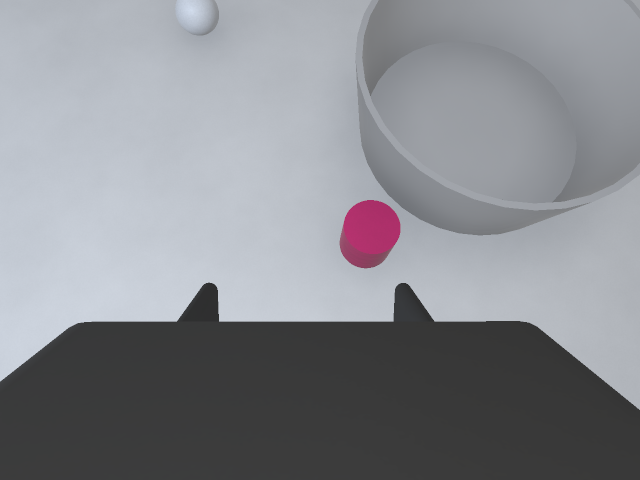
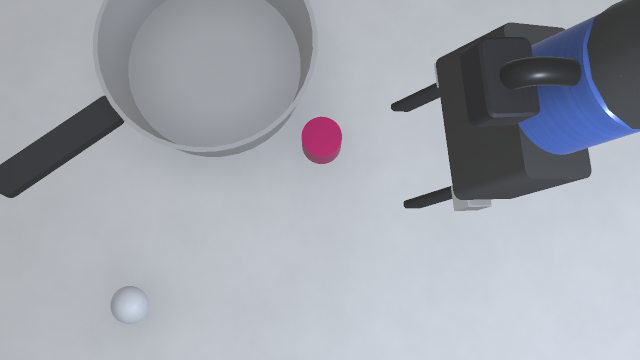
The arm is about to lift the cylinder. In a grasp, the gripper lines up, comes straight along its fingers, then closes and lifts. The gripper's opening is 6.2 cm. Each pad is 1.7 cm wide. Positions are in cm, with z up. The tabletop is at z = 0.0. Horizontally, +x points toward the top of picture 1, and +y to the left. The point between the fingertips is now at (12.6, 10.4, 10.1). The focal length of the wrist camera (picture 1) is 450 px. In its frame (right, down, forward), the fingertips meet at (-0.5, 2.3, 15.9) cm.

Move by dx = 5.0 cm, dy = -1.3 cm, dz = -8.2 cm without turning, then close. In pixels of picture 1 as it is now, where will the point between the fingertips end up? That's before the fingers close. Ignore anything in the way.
(331, 240)

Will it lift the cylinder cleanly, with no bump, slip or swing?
No
